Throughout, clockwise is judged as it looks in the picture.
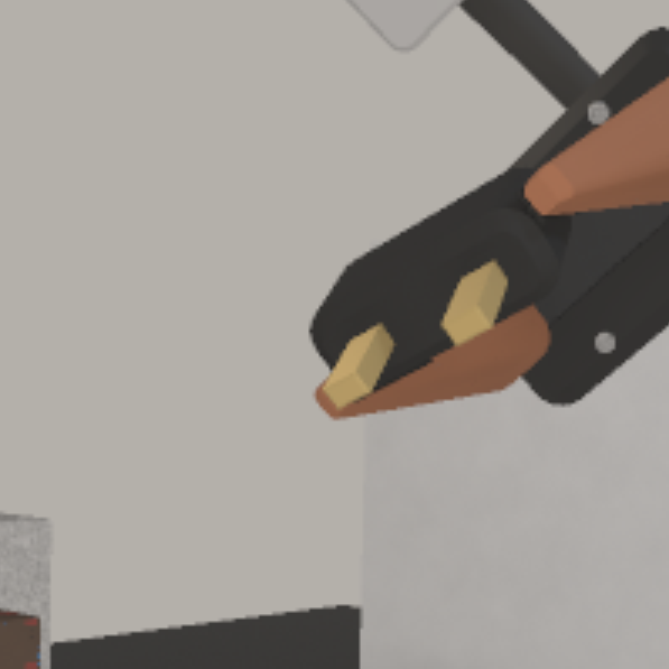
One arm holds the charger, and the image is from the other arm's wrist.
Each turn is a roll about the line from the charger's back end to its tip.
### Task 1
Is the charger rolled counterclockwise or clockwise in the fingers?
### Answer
Clockwise
